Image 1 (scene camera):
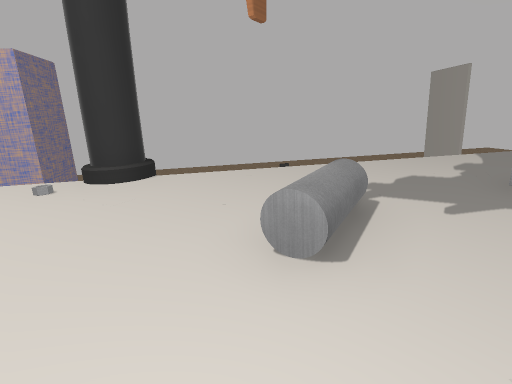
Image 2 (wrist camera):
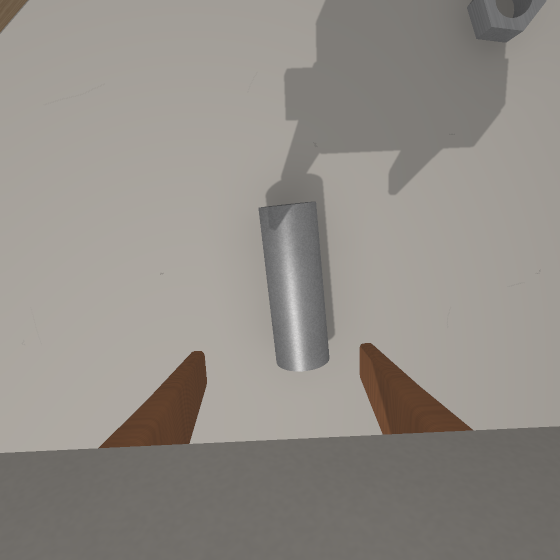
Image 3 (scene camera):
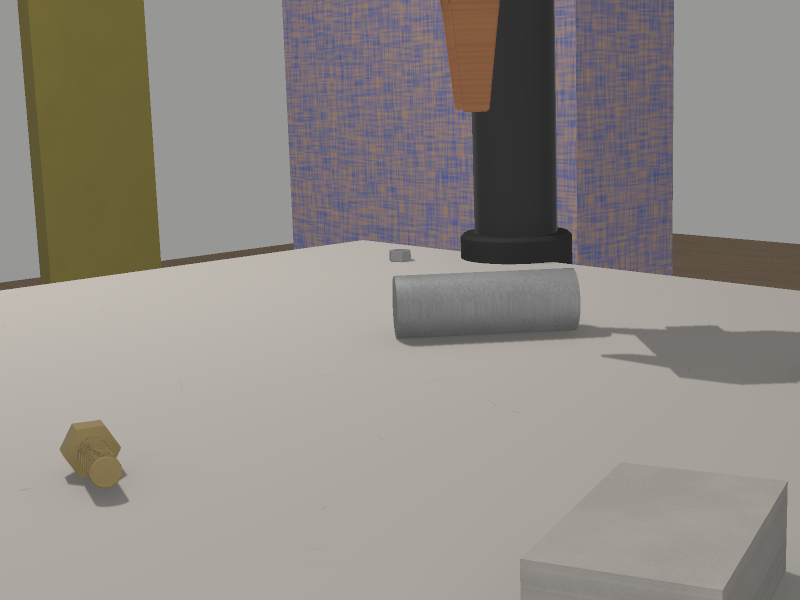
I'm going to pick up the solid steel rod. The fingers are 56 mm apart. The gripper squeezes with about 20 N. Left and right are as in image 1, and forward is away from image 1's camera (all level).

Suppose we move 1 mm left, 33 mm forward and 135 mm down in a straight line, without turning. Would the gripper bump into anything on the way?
Yes
